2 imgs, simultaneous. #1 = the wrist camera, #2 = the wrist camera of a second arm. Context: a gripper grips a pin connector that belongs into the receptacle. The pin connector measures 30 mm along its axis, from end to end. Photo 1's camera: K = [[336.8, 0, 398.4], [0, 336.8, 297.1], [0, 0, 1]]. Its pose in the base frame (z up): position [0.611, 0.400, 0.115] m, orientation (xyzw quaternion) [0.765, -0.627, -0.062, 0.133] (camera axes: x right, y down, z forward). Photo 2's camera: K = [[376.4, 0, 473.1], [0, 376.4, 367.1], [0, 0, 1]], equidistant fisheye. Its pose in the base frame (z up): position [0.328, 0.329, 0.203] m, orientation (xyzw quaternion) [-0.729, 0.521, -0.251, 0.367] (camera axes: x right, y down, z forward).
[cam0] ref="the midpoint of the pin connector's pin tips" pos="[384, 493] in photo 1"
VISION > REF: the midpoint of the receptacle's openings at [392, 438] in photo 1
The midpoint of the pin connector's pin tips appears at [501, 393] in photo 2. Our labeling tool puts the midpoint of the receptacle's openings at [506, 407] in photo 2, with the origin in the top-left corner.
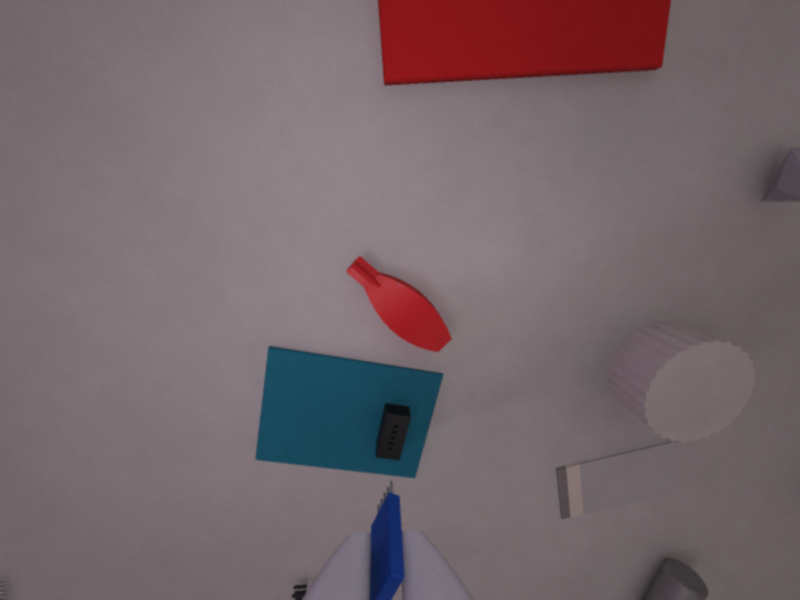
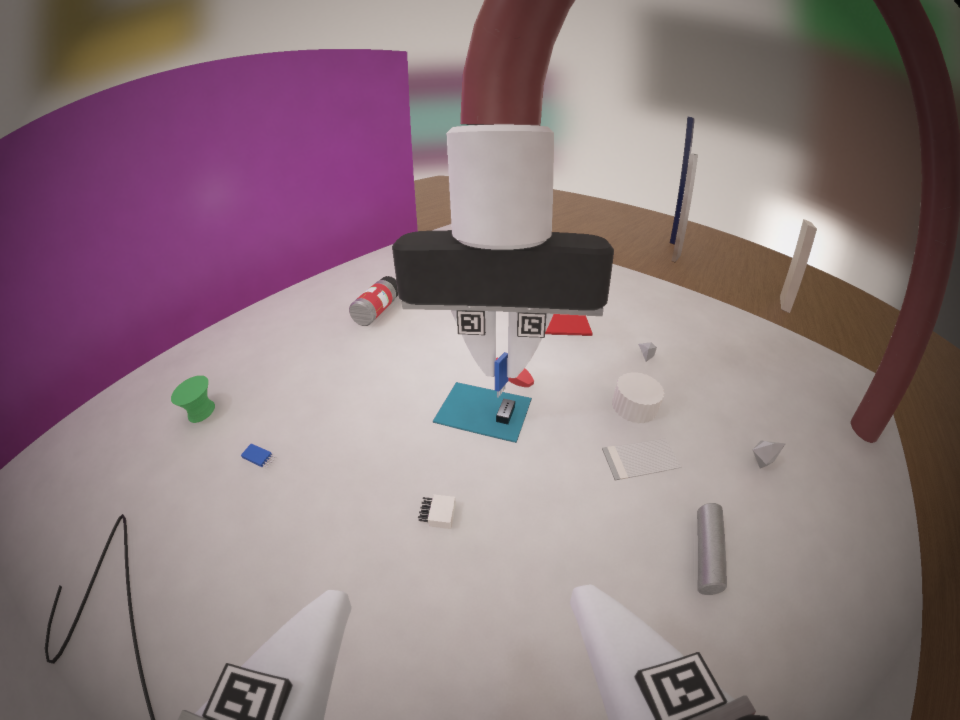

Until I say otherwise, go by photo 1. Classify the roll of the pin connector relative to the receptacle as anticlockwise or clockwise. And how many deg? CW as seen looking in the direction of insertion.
Clockwise, 12°
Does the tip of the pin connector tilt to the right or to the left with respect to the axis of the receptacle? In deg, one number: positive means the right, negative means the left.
1
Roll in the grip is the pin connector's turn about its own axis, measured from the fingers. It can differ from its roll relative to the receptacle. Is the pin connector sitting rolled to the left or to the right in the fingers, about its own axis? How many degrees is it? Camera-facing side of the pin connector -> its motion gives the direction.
Right, 24°
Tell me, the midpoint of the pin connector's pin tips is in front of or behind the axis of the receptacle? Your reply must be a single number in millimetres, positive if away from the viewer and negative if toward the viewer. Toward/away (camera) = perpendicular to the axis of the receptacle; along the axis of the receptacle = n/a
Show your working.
Photo 1: tip at [384, 493], receptacle at [392, 438]
Photo 2: tip at [501, 393], receptacle at [506, 407]
Let g be the gap along the axis, d the offset away from photo 1's camera, and s the offset to the right in photo 1
s ≈ -3.9 mm
In photo 1 it looks 16.3 mm out along the axis: 0.63 g + 0.77 d + 0.02 s = 16.3
In photo 2 it looks 10.1 mm out along the axis: 0.73 g - 0.69 d + 0.01 s = 10.1
Solving: g = 19.2 mm, d = 5.6 mm
=> 5.6
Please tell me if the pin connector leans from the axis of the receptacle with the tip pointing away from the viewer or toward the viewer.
Away
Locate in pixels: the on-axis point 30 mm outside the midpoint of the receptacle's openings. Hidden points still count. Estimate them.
[398, 509]
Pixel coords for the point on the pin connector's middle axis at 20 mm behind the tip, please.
[385, 554]
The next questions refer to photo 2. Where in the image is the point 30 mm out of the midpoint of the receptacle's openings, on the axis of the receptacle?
[507, 376]
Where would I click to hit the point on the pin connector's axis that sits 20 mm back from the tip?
[501, 369]
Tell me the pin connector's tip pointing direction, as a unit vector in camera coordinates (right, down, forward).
[0.03, 0.82, 0.57]
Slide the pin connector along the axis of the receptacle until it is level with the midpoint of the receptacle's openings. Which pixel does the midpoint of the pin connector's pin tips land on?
[500, 412]
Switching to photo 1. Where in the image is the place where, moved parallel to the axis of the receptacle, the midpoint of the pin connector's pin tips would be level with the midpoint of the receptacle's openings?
[383, 451]
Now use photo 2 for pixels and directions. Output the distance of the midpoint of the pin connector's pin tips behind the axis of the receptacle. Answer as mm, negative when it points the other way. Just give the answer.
-5.5
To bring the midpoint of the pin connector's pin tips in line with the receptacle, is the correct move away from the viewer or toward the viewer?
Away
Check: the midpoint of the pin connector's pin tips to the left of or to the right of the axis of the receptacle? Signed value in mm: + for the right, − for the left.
-3.9
